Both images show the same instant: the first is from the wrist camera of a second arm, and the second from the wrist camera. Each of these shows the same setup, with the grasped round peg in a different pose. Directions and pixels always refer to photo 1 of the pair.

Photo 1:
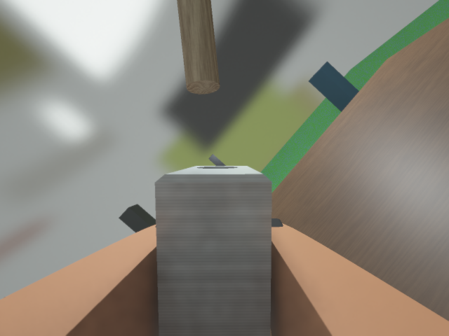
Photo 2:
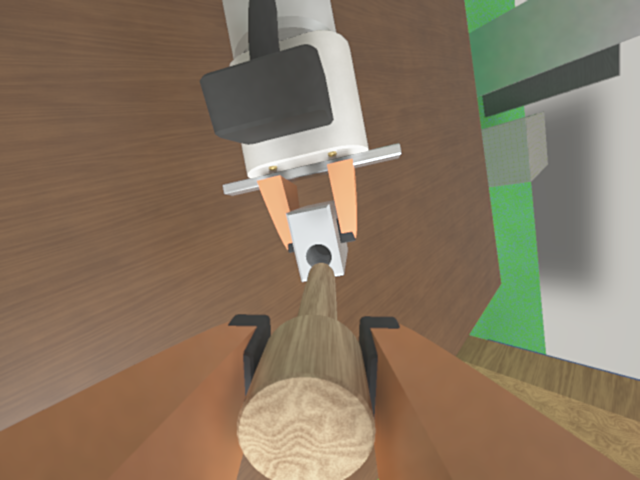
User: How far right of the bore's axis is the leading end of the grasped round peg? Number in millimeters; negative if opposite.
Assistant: -4.6
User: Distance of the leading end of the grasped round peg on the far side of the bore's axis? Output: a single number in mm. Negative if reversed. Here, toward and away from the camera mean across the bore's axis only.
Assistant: +2.4
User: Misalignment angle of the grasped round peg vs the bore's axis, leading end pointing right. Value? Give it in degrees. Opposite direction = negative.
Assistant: +6
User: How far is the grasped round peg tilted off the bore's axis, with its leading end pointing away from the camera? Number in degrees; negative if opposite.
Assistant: -2
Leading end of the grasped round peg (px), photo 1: [203, 87]
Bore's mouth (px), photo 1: [217, 167]
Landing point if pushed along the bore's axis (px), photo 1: [204, 167]
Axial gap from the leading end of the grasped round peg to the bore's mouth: 27.1 mm

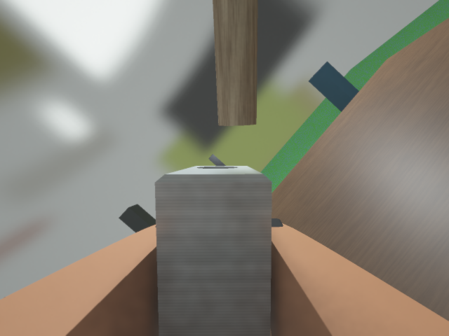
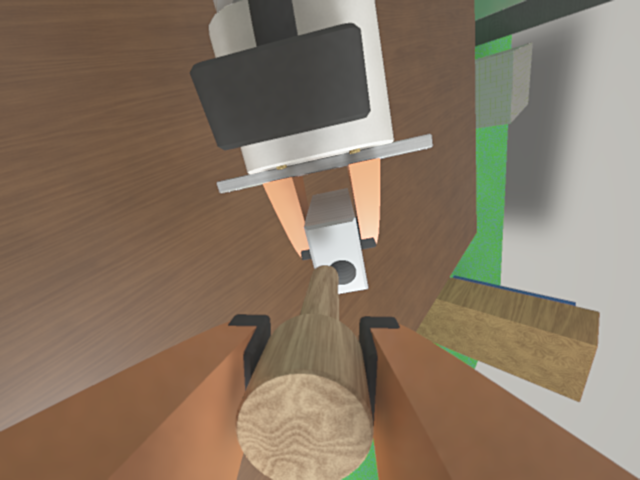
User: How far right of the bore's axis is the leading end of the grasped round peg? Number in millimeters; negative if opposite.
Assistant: +6.3
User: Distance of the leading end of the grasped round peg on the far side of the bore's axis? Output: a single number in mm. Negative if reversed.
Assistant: -7.0
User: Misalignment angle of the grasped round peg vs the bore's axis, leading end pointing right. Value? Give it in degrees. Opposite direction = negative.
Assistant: +2
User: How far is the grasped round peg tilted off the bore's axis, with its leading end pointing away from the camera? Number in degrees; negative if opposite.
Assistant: +13
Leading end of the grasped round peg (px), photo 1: [237, 124]
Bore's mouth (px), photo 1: [217, 167]
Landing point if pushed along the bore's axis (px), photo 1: [237, 168]
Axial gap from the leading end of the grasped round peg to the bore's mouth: 13.1 mm
